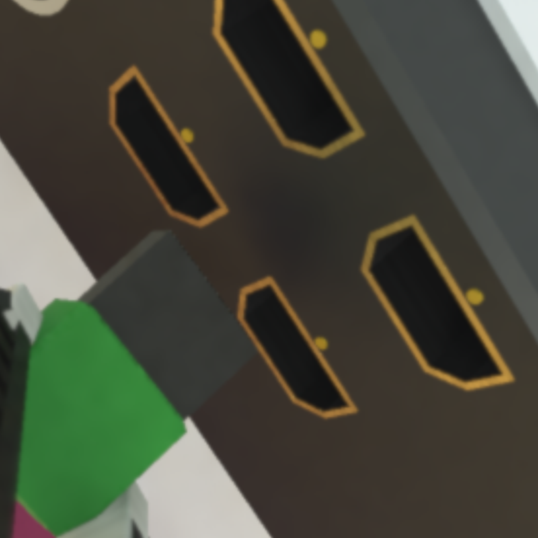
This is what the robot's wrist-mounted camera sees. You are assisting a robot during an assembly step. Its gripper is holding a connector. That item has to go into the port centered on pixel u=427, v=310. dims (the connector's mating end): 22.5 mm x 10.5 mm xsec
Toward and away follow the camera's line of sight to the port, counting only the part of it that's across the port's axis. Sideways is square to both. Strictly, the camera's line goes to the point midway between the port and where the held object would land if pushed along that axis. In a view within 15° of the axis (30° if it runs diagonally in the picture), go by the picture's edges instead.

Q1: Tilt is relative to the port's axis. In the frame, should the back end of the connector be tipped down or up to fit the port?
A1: up
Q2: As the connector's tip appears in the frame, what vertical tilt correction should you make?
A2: Tip tilted down
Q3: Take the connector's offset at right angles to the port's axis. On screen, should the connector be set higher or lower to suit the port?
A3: lower
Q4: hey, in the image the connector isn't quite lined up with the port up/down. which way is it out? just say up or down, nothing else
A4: up
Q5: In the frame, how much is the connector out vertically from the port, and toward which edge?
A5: 22.7 mm, toward the top edge
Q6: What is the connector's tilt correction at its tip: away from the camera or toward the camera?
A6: The tip needs 16° away from the camera.
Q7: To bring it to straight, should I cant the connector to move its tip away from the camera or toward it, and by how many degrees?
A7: Tip away from the camera, 16°
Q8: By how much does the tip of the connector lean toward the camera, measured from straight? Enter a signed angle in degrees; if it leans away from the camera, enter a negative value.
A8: 16°
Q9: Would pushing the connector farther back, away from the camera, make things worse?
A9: Yes
